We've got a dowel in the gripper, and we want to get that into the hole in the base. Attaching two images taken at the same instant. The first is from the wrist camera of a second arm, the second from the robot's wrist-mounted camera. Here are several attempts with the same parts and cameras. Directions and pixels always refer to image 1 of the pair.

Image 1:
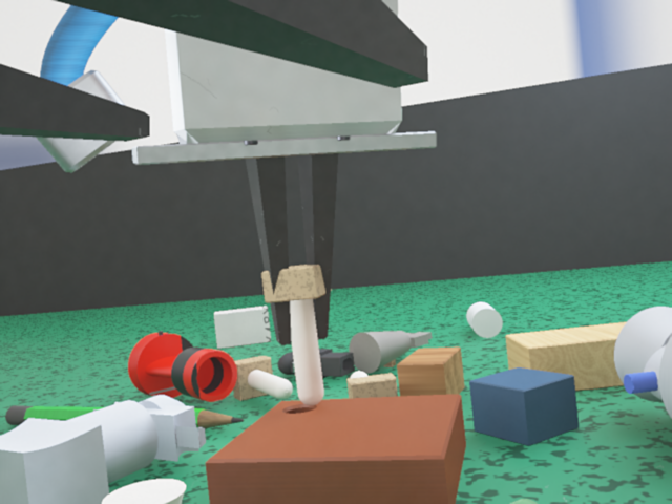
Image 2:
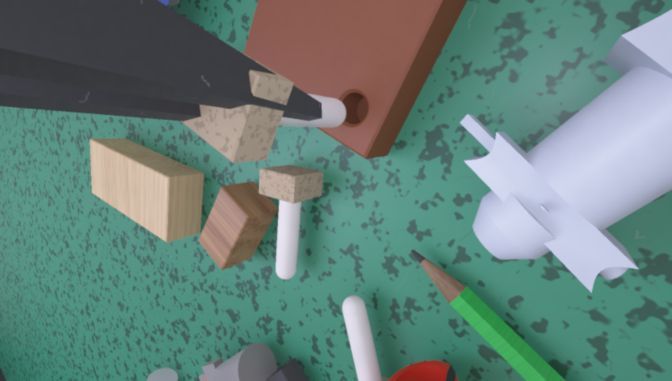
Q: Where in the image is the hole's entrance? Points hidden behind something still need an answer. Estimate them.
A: (299, 408)
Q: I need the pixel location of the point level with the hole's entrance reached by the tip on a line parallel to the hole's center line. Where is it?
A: (312, 405)
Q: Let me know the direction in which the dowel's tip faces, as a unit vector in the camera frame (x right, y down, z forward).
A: [0.12, 0.99, 0.03]

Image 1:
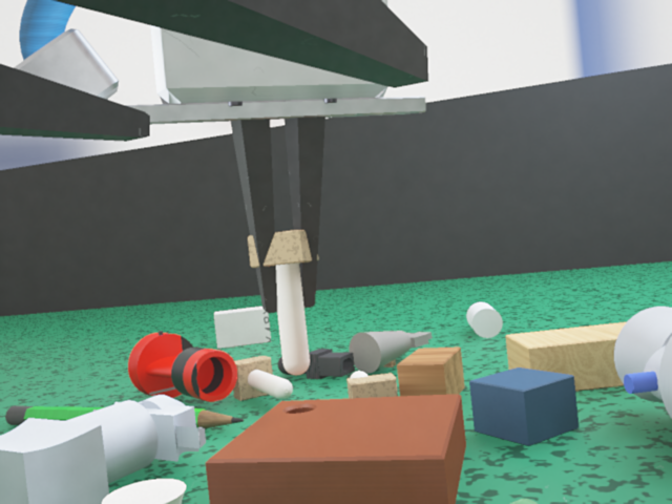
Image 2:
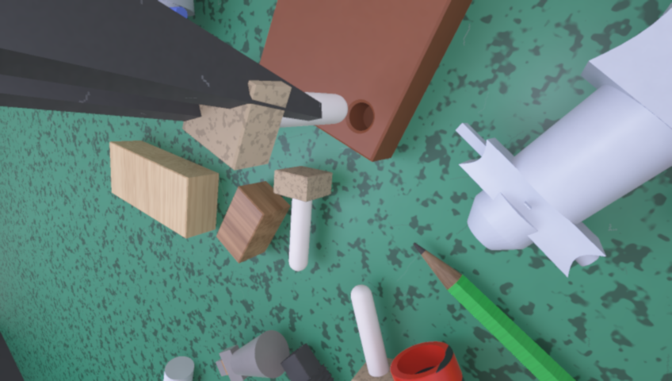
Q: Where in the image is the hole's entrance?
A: (299, 408)
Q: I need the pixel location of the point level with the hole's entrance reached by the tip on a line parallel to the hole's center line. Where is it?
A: (301, 409)
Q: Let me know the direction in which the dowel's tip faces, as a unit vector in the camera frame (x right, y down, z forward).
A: [0.11, 0.99, -0.02]

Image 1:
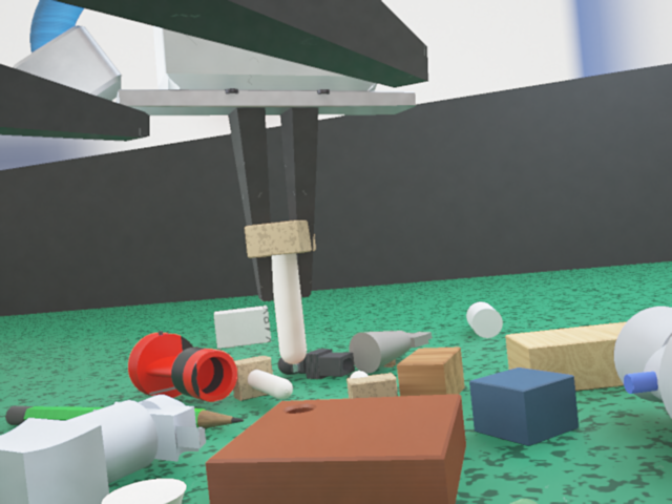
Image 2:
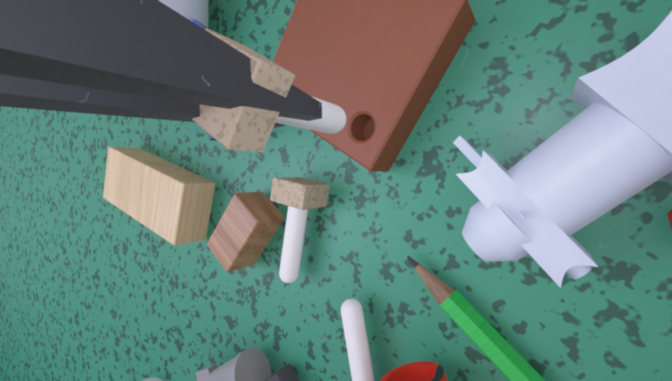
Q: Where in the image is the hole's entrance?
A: (299, 408)
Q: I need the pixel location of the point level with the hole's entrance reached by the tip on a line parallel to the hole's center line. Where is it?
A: (299, 408)
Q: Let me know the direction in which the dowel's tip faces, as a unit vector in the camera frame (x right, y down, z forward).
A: [0.10, 0.99, 0.02]

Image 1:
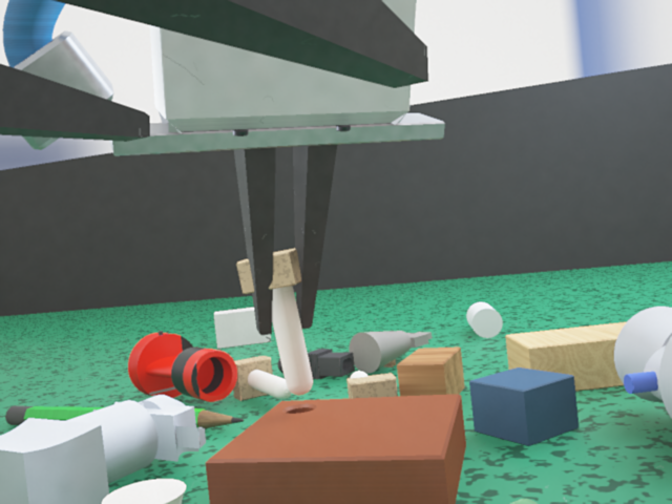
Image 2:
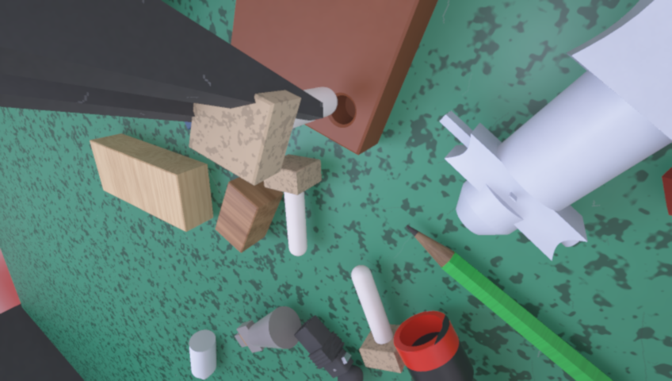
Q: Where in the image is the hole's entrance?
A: (299, 408)
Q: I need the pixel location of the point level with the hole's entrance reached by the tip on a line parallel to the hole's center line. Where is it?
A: (303, 411)
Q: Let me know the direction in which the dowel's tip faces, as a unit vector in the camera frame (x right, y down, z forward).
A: [0.21, 0.98, 0.06]

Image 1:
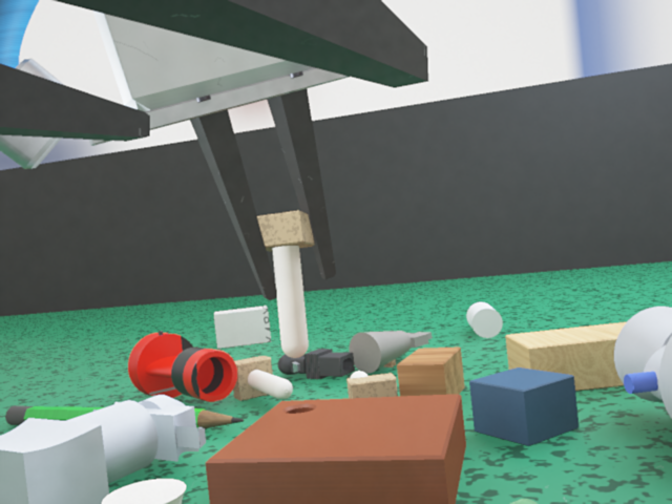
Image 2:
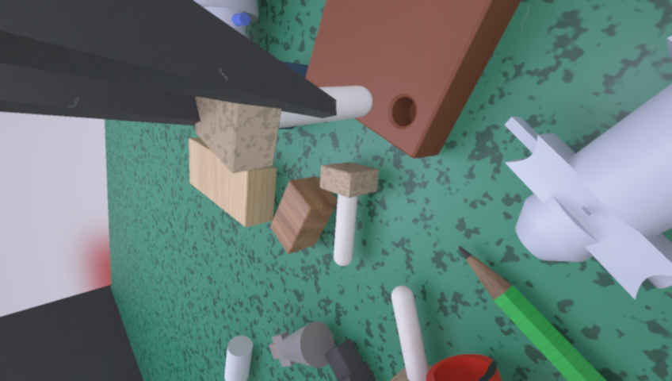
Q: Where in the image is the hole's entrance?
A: (299, 408)
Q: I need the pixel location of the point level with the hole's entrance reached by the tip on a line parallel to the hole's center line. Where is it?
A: (301, 410)
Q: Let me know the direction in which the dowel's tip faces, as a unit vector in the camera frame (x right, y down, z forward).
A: [0.10, 0.99, -0.08]
